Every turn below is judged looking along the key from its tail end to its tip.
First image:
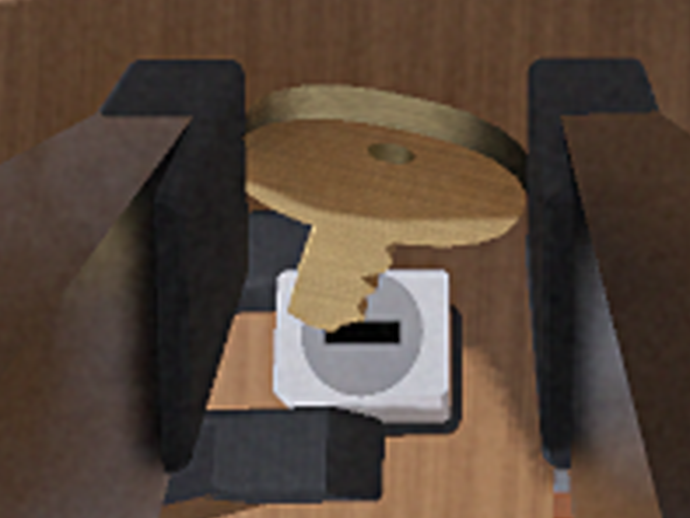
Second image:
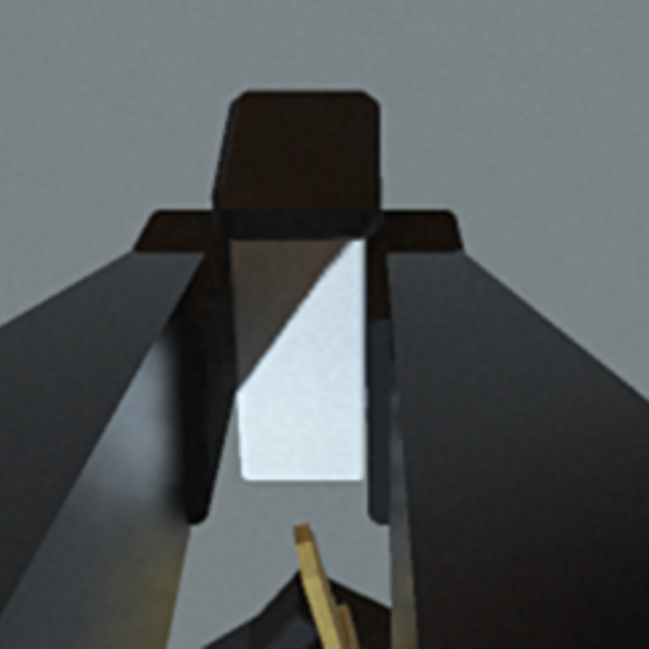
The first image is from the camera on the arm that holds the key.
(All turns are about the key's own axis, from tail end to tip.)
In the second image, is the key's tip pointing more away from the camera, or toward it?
Toward
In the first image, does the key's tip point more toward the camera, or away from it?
Away
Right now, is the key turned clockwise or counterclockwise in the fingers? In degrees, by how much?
9° clockwise
